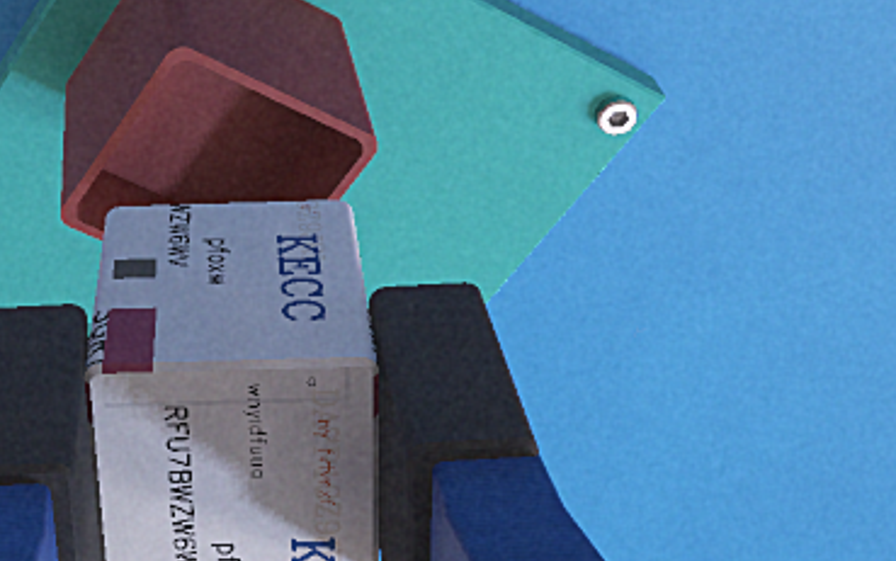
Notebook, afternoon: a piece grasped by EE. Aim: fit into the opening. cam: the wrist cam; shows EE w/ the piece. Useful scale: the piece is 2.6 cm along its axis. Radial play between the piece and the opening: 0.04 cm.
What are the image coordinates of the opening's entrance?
(218, 181)
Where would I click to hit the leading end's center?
(232, 303)
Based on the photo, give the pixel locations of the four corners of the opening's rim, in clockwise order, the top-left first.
(180, 55), (369, 145), (252, 295), (68, 216)
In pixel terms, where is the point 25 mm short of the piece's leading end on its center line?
(235, 473)
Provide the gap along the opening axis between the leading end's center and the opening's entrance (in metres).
0.0210 m
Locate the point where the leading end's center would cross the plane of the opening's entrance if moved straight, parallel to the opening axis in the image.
(218, 181)
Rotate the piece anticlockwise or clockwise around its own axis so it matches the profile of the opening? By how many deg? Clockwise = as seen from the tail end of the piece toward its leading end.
clockwise, 33.6°
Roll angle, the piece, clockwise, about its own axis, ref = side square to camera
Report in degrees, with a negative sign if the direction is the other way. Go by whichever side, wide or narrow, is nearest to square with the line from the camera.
-1.4
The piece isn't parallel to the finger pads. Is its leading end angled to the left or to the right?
right
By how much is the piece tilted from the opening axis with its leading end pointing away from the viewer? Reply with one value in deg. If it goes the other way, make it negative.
6.8
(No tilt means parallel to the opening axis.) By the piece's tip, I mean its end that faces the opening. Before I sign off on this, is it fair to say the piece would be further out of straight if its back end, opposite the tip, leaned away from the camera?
No
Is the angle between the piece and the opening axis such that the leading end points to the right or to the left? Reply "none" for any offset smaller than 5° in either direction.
none
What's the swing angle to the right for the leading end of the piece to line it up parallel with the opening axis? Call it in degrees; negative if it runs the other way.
-3.7
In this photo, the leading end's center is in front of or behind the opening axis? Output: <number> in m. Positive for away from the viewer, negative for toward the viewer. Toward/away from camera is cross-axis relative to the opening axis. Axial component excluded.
0.0000
